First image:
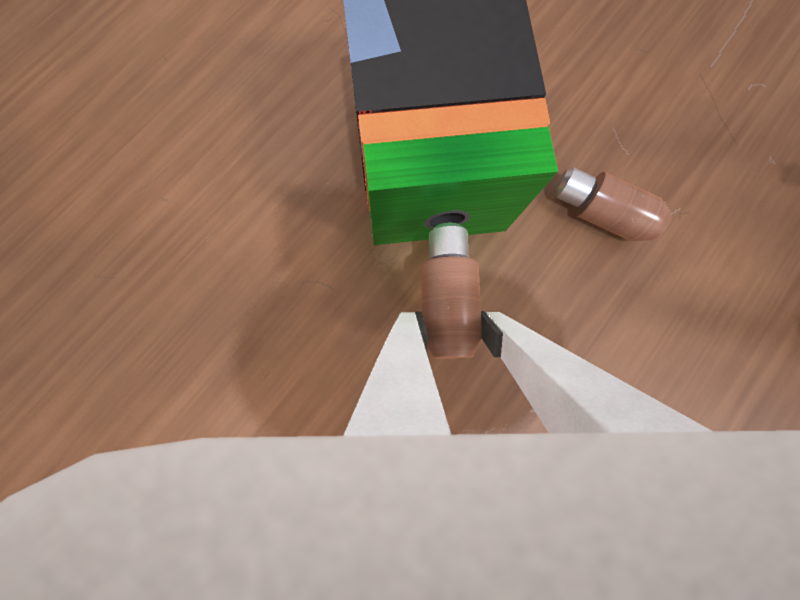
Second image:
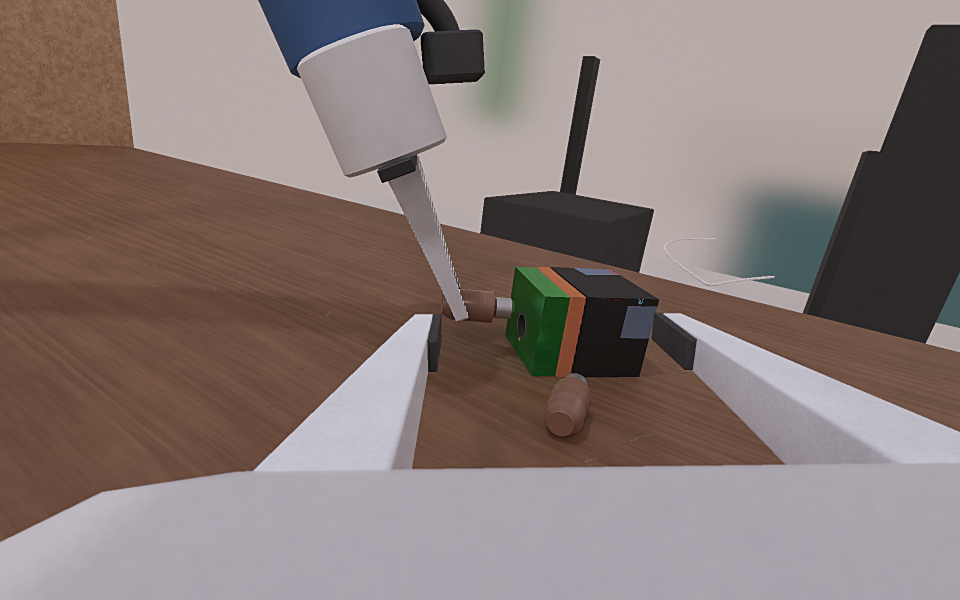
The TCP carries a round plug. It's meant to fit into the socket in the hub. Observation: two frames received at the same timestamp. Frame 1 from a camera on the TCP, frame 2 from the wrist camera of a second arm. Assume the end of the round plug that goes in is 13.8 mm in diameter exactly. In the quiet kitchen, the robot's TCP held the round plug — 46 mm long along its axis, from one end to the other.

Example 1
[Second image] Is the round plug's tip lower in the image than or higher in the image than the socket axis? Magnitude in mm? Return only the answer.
10.7 mm higher

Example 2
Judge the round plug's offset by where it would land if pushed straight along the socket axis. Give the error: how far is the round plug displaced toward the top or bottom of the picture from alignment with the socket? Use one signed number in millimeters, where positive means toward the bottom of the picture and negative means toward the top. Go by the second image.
-10.7 mm

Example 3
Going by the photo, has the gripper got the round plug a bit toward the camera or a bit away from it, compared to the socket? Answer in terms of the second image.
A bit toward the camera, 1.8 mm.

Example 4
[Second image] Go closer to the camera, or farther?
Farther.

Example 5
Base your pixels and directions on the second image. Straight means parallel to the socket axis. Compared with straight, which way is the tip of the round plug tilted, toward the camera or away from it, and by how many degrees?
Toward the camera, 6°

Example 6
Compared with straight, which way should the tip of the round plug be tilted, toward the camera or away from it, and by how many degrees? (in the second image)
Away from the camera, 6°
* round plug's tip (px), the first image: [448, 227]
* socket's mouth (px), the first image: [447, 220]
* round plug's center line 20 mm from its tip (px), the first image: [449, 281]
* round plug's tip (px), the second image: [512, 308]
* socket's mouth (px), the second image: [521, 325]
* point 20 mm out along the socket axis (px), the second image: [492, 324]
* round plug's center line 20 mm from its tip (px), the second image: [482, 306]
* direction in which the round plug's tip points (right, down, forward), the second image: [0.99, 0.08, 0.15]
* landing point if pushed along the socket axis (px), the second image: [522, 309]
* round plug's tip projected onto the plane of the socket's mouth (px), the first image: [445, 209]

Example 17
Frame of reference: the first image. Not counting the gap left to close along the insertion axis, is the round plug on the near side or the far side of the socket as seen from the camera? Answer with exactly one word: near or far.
near

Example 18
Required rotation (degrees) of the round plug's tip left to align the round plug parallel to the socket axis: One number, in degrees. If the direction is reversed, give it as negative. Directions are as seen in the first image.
6

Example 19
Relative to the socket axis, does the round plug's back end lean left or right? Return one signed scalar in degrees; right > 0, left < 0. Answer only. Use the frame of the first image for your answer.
-6
